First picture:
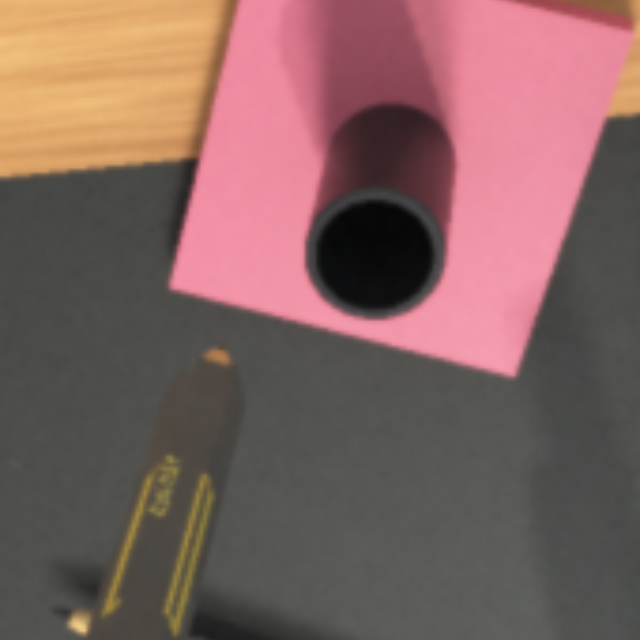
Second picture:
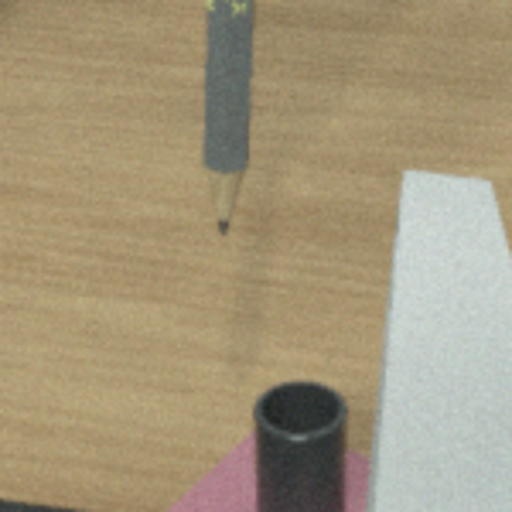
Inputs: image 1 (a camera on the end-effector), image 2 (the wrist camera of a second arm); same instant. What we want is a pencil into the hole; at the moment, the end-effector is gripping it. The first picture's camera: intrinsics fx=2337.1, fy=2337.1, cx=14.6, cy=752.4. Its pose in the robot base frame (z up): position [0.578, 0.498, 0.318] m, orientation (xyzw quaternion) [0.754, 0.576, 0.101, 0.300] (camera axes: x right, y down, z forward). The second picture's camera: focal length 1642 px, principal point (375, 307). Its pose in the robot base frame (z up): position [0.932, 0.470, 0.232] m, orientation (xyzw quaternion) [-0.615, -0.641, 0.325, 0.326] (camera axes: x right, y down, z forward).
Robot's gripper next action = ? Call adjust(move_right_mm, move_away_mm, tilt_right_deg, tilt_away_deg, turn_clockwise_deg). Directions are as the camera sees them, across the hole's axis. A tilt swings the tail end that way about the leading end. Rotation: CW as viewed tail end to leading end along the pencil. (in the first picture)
adjust(15.6, -0.4, 0, 6, 0)
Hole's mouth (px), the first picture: (374, 256)
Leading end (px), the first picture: (220, 349)
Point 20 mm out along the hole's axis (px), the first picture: (363, 322)
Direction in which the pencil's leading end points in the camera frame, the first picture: [0.17, -0.48, 0.86]
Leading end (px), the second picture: (223, 234)
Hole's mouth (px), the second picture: (300, 408)
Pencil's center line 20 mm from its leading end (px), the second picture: (226, 133)
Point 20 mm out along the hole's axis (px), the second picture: (299, 322)
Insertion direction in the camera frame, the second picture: [-0.02, 0.82, 0.58]
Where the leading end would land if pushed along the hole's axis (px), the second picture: (229, 383)
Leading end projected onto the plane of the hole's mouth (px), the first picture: (253, 233)
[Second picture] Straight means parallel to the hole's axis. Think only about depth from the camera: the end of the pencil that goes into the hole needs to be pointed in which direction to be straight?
Away from the camera
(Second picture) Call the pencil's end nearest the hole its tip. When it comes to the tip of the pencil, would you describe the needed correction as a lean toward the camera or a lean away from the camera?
Away
